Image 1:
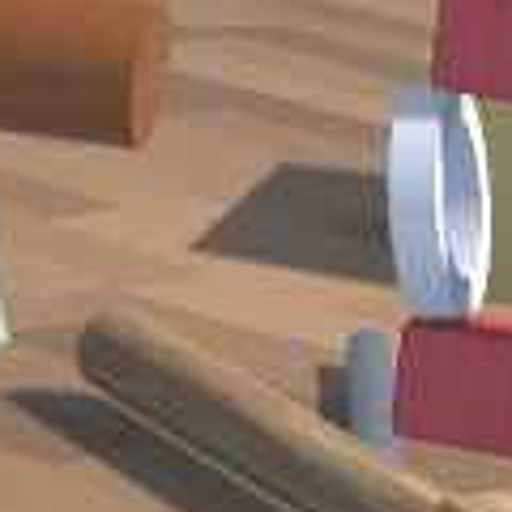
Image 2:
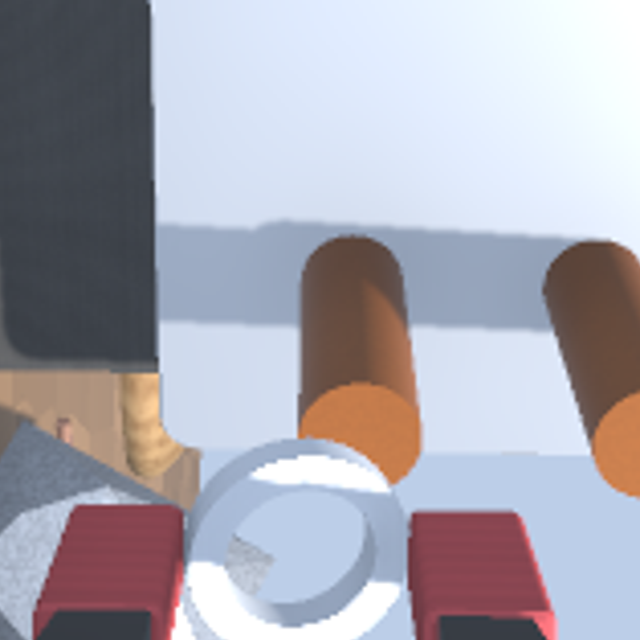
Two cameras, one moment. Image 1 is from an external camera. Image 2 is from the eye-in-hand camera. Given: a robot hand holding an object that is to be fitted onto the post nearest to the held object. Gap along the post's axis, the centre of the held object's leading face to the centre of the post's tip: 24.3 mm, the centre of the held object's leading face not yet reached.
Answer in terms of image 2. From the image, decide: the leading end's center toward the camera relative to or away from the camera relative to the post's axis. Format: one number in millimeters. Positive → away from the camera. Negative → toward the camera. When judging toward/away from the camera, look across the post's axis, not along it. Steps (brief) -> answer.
Image 2: leading end at (291, 536), post at (360, 439)
Image 1: leading end at (415, 201), post at (151, 75)
Let g be the gap along the axis, d the offset away from image 2's camera, and s the offset to the right in image 2
s ≈ -6.6 mm
In image 2 it looks 8.1 mm out along the axis: 0.49 g + 0.87 d + 0.04 s = 8.1
In image 1 it looks 23.2 mm out along the axis: 0.98 g + 0.21 d - 0.05 s = 23.2
Solving: g = 24.2 mm, d = -4.0 mm
Answer: -4.0
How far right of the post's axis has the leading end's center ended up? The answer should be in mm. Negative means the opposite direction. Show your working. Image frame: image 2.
Leading end at (291, 536), post at (360, 439)
Gap along the axis ≈ 24.3 mm
Pushed straight on, it lands at (294, 405)
Its miss has a component of 65.2 px left
Scale that way ≈ 9.84 px/mm
Offset = 65.2 / 9.84 = 6.6 mm
Answer: -6.6
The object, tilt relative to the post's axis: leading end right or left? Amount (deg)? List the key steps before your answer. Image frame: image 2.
Leading end at (291, 536)
10 mm back along its center line: (316, 596)
If it were straight, that would be at (290, 603)
The difference has a component of 26.3 px right
At about 12.19 px/mm, that's 26.3 / 12.19 = 2.2 mm
Its rear end leans asin(2.2 / 10) = 13° that way, so its leading end points left
Answer: 13° left
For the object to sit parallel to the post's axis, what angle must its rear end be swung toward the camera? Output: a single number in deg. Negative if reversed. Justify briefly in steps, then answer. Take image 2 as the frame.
If it were straight, the object would be seen about 33° from end-on
It's seen about 31° from end-on
Its rear end leans 33 - 31 = 2° toward the camera, so its leading end points away from the camera
Answer: -2
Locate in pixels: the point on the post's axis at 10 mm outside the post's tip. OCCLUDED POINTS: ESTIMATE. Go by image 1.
(266, 91)
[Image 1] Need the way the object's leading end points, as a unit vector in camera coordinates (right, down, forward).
[-0.99, 0.09, 0.14]
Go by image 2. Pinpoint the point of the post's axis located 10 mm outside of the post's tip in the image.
(363, 490)
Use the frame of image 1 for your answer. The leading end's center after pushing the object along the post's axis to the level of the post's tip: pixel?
(131, 162)
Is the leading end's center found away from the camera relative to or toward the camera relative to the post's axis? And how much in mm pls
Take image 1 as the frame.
2.2 mm toward
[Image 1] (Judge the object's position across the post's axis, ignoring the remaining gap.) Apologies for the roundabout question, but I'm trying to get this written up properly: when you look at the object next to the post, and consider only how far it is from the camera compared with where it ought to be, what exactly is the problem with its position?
It's too close to the camera
